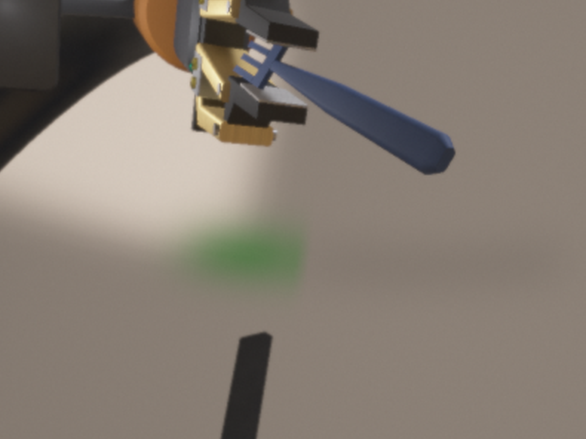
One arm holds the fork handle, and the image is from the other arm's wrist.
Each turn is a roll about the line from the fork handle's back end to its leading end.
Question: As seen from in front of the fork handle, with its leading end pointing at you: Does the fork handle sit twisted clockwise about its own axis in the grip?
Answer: Yes

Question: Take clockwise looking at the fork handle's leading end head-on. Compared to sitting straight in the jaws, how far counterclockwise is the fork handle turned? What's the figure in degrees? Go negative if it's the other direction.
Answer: -24
